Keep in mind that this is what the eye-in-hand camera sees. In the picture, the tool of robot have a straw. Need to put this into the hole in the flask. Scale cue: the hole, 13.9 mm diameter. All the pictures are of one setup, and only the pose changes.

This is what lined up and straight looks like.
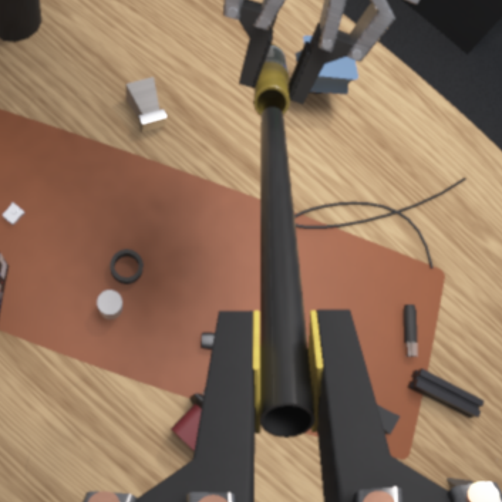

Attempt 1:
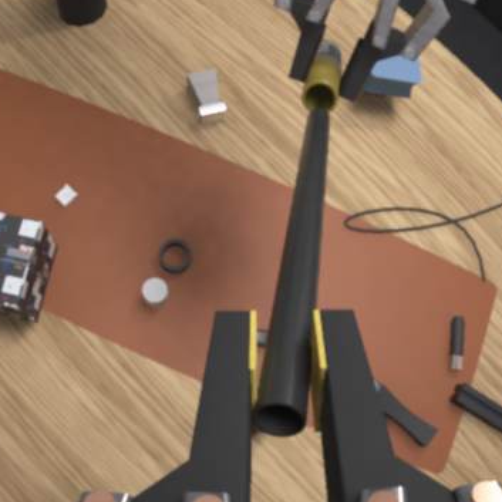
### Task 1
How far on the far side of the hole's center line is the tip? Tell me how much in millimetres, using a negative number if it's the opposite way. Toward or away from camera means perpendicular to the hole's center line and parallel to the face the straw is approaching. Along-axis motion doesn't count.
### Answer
4
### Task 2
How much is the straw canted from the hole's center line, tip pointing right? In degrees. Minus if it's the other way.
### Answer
0
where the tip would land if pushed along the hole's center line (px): [320, 106]

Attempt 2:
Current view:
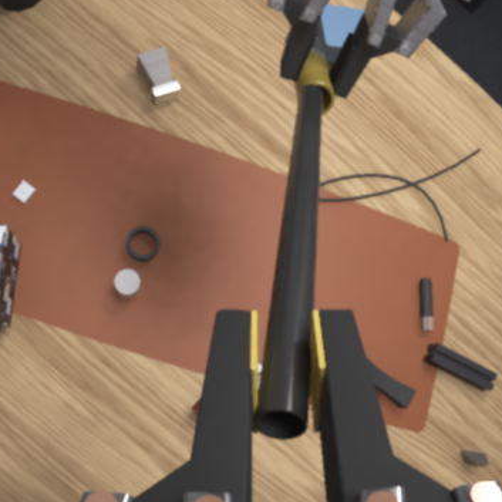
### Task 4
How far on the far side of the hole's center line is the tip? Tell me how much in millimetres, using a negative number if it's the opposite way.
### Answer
-7
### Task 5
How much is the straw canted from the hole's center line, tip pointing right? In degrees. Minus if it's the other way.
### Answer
6
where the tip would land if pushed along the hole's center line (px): [308, 85]

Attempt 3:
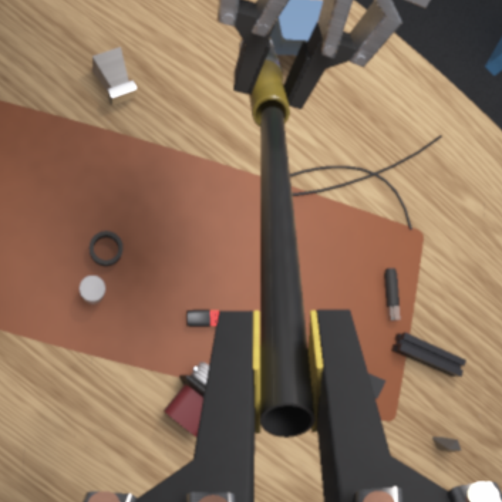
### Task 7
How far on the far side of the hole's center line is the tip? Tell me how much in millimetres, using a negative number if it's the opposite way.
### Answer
0
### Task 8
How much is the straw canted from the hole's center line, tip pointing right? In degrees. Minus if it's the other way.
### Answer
3
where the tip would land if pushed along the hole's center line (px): [271, 112]
